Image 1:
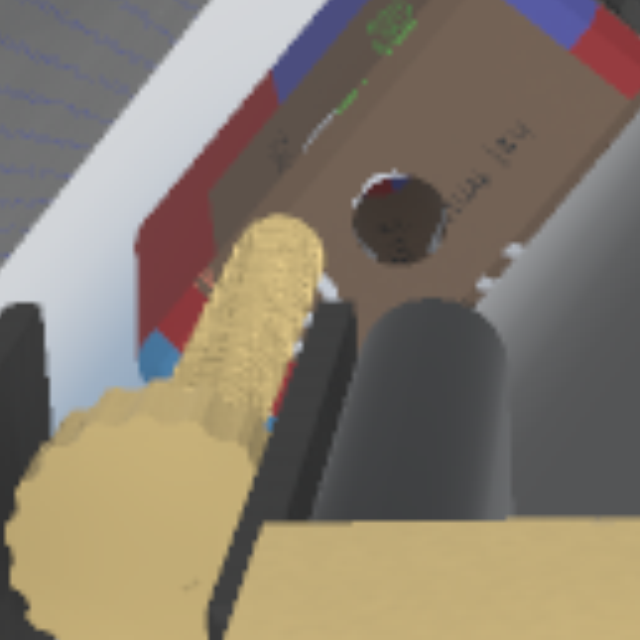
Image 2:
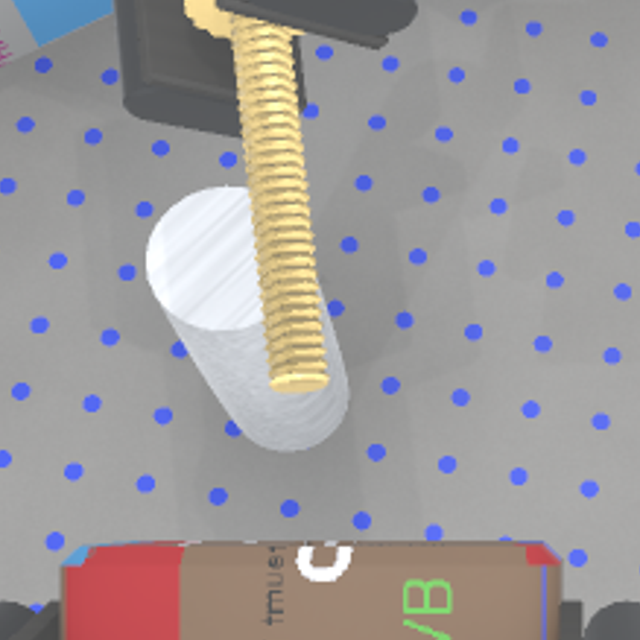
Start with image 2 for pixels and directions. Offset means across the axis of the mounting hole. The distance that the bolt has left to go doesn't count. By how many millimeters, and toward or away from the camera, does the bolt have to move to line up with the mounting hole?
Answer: 9.8 mm toward the camera.

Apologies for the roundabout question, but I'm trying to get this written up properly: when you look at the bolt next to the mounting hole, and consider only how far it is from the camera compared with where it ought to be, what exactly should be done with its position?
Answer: Move it closer to the camera

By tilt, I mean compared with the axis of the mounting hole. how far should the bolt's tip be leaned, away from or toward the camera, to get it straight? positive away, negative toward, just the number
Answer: +10.0°

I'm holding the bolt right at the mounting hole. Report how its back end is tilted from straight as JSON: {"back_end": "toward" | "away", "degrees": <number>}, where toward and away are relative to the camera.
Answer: {"back_end": "away", "degrees": 10.0}

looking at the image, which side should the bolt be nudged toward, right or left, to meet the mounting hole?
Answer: right

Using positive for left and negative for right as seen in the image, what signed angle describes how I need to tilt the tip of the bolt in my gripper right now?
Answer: 5.9°
